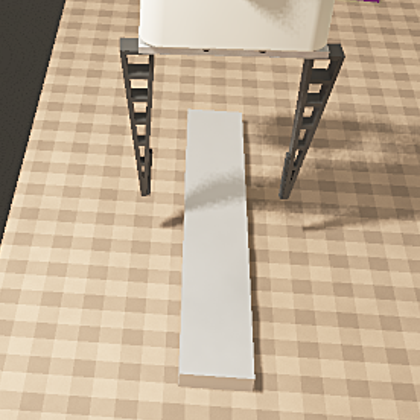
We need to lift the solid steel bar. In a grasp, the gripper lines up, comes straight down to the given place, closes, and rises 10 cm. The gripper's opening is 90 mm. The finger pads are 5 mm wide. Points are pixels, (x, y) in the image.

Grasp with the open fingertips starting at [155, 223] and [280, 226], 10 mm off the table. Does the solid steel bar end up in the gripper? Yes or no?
Yes
